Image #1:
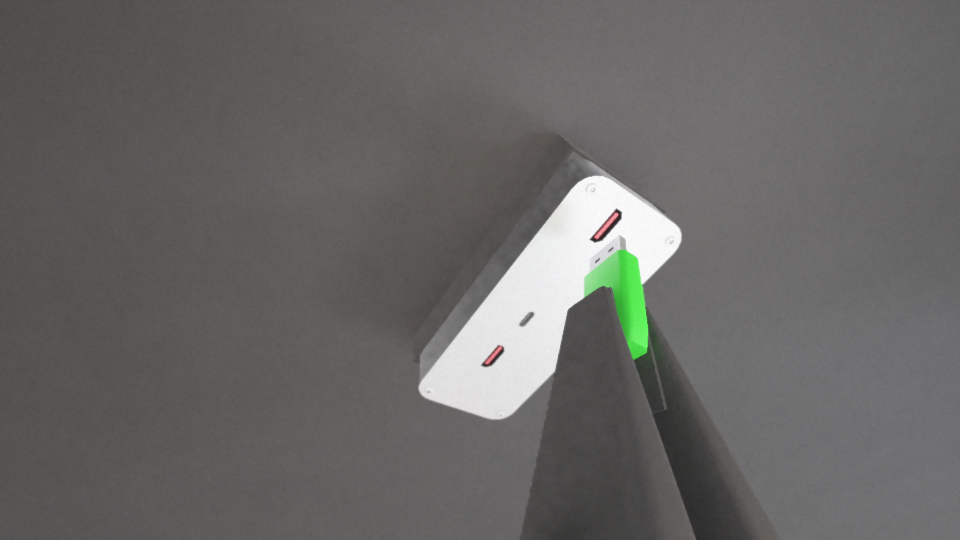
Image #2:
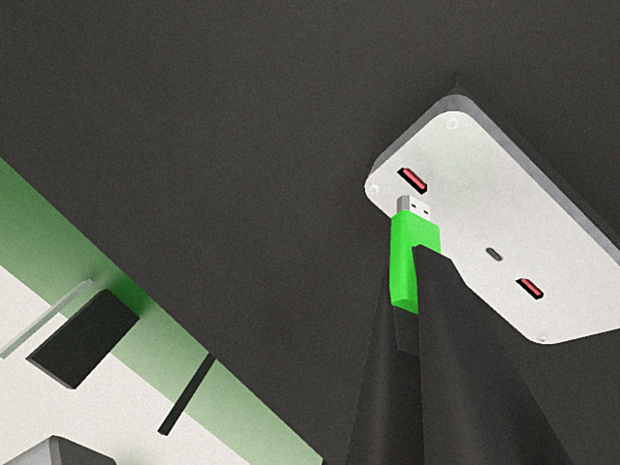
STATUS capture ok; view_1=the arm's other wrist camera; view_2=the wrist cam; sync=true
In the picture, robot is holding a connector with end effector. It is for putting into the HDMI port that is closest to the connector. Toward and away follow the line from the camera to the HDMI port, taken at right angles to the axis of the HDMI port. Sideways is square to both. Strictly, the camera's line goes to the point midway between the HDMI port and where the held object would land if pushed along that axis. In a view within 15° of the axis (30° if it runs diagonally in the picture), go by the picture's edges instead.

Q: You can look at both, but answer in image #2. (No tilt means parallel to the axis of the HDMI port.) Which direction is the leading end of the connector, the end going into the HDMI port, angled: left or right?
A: left
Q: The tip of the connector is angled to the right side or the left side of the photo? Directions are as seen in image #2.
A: It is angled to the left side.
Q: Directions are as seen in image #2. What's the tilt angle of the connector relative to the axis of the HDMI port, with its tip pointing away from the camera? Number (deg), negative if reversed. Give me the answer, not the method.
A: -17.4
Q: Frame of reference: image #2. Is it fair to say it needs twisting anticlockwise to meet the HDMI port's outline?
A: No
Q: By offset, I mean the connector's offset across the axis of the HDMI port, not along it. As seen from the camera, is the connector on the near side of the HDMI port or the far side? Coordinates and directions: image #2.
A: far
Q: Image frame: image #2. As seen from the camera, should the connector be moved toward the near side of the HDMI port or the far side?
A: near
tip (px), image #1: (608, 249)
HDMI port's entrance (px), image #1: (607, 227)
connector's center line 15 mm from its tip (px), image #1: (610, 282)
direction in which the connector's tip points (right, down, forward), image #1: [0.19, -0.69, 0.69]
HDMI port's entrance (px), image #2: (413, 180)
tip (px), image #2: (415, 202)
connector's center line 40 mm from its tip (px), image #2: (416, 302)
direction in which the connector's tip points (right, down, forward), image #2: [0.16, -0.83, 0.53]
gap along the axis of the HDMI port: 11.0 mm
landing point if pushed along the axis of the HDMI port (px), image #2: (418, 188)
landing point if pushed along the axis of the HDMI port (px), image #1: (597, 234)
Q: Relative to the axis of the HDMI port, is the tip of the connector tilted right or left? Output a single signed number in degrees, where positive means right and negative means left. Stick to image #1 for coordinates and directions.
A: +20.0
